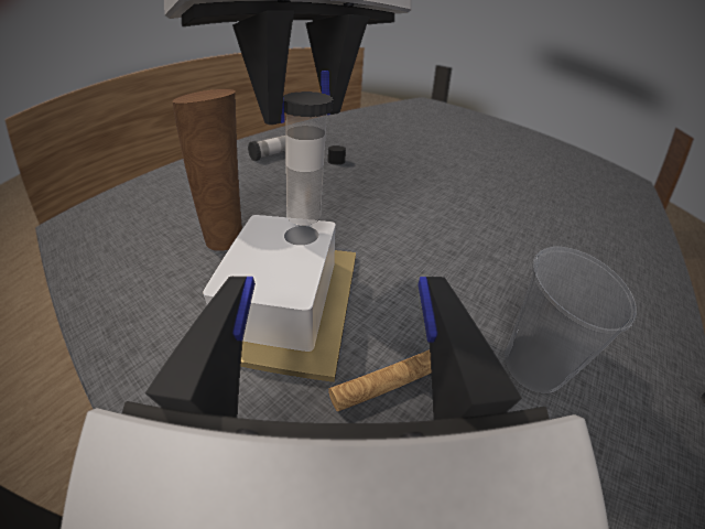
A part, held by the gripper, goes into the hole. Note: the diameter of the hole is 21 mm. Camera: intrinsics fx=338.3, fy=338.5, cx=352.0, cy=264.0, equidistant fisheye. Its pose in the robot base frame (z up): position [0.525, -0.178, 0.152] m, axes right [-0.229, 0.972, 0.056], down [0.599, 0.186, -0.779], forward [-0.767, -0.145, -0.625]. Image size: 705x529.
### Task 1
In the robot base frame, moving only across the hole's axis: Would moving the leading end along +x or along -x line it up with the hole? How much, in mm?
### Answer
+x, 1.4 mm
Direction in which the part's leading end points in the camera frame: [-0.10, 0.72, 0.69]
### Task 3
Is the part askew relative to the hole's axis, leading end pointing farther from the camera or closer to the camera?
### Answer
Farther
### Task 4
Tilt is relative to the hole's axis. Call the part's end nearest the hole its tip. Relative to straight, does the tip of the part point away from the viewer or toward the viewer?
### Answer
away
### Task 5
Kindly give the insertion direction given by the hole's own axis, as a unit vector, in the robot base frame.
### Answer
[0.00, 0.00, -1.00]
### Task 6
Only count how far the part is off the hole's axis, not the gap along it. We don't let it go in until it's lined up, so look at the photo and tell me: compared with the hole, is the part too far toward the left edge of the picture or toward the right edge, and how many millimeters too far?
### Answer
Toward the right edge, 1.8 mm
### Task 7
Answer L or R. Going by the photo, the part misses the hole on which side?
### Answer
R
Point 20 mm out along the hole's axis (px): (300, 206)
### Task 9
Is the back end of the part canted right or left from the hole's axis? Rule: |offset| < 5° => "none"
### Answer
none
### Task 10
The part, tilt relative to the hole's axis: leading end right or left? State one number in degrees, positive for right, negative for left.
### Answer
-2
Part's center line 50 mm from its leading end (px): (305, 136)
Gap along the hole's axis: 12.5 mm
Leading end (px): (303, 216)
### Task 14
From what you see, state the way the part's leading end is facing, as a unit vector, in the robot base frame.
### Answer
[-0.07, -0.06, -1.00]
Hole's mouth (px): (301, 235)
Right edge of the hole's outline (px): (318, 234)
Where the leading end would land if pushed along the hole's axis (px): (304, 234)
